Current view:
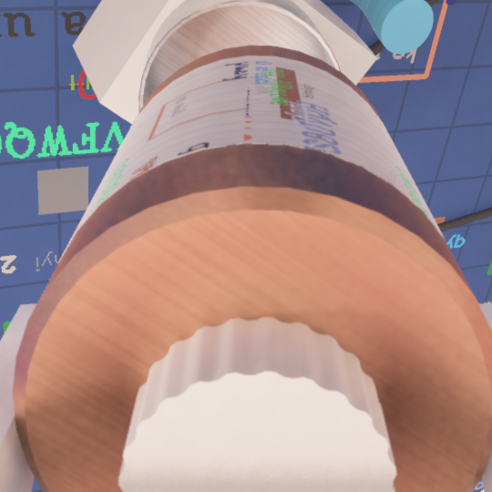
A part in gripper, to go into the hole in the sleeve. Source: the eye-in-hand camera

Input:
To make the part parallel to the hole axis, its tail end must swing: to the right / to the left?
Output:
Right

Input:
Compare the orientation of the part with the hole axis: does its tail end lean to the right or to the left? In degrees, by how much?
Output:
3° left

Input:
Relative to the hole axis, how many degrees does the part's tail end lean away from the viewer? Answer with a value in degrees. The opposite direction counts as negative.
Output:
-3

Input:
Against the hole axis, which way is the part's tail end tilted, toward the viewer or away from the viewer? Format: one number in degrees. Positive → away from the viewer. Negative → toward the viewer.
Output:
-3

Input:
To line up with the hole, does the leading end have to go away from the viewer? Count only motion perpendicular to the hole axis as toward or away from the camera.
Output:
Yes
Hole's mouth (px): (242, 107)
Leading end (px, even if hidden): (257, 179)
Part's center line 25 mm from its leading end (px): (257, 218)
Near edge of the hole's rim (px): (225, 6)
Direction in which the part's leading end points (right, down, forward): [0.00, -0.40, 0.92]
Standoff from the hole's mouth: 77.8 mm
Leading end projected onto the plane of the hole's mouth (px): (242, 91)
